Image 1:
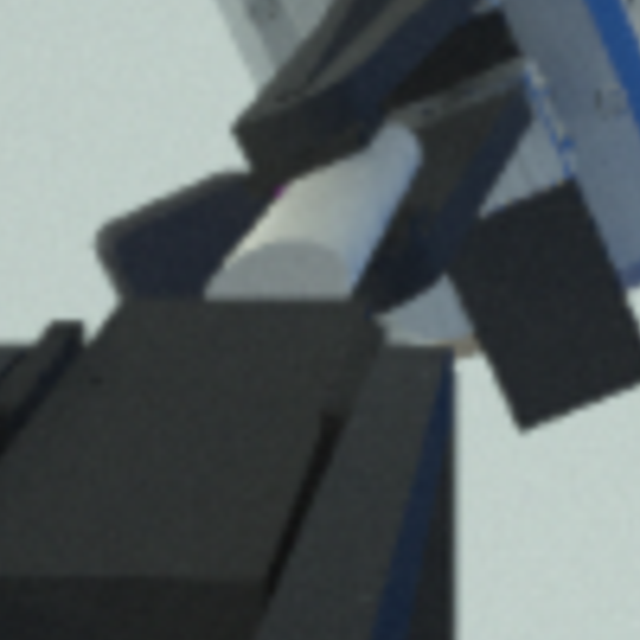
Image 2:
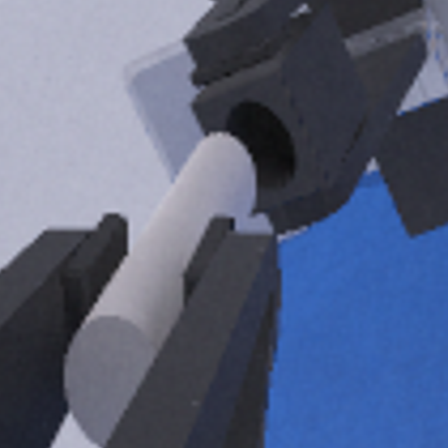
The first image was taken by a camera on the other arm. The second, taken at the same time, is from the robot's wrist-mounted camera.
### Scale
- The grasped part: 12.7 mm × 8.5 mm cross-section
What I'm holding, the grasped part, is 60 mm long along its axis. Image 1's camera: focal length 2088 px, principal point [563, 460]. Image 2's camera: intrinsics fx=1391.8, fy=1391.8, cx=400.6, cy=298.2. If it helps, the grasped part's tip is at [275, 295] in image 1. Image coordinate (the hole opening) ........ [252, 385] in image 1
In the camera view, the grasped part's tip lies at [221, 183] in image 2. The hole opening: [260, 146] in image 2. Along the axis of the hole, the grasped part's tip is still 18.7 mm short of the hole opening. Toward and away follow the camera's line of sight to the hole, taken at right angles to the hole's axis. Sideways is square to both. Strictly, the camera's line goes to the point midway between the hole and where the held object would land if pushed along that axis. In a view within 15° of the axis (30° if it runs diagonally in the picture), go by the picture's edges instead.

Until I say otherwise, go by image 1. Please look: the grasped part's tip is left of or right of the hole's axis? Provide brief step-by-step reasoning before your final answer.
Tip at [275, 295], hole at [252, 385]
Gap along the axis ≈ 18.7 mm
Pushed straight in, it lands at [235, 372]
Its miss has a component of 21.2 px left
Scale that way ≈ 13.97 px/mm
Offset = 21.2 / 13.97 = 1.5 mm
So: Left
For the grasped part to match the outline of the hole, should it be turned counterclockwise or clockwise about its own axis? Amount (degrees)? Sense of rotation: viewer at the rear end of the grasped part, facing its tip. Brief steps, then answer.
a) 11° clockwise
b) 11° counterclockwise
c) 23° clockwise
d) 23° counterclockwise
Across its tip, its midline runs from [253, 249] to [298, 342]
Matched to the hole, that would run from [273, 244] to [278, 346]
So it's rolled about 23° clockwise
So: d
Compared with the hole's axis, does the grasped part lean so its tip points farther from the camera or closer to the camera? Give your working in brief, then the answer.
Tip at [275, 295]
50 mm back along its center line: [352, 182]
If it were straight, that would be at [351, 151]
The difference has a component of 26.0 px farther from the camera
At about 9.37 px/mm, that's 26.0 / 9.37 = 2.8 mm
Its rear end leans asin(2.8 / 50) = 3° that way, so its tip points closer to the camera
So: Closer
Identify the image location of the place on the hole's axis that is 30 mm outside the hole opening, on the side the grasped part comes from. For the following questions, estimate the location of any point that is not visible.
[310, 268]
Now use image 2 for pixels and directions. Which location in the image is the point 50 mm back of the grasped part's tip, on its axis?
[138, 340]
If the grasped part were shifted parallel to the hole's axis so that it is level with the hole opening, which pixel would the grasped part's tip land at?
[250, 141]
